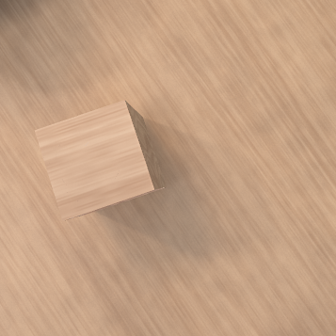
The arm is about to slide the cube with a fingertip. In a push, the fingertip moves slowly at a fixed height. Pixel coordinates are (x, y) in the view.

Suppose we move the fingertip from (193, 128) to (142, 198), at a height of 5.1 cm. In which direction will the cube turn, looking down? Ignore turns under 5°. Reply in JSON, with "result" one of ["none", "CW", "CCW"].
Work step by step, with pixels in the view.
In the view, it goes mostly down.
The center of mass is at (108, 162). Projected to the push's height, it's at (100, 160).
The push's line passes right of the center of mass.
Pushing down, right of the center of mass, turns it clockwise.
Answer: {"result": "CW"}
